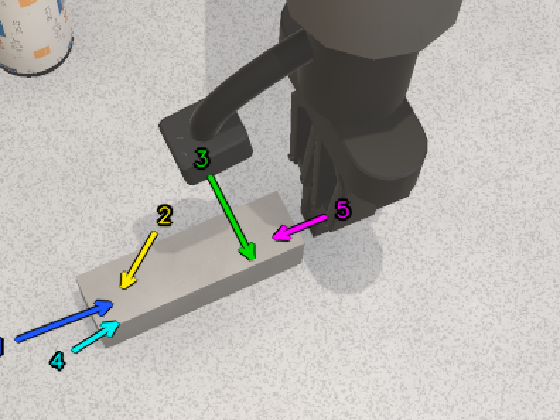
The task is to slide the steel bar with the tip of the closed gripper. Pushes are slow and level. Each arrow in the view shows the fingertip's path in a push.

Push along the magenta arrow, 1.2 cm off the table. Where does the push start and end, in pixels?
From (325, 217) to (275, 237)

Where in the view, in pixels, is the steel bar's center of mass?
(191, 269)

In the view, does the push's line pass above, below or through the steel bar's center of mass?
Through it

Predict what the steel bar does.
It slides along with almost no turn.
